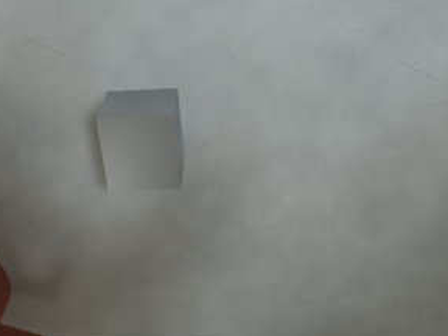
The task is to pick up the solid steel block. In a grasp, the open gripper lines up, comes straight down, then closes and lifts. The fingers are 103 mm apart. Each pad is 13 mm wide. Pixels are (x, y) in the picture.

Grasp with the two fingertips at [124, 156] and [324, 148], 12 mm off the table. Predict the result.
A finger hits the solid steel block on the way in.
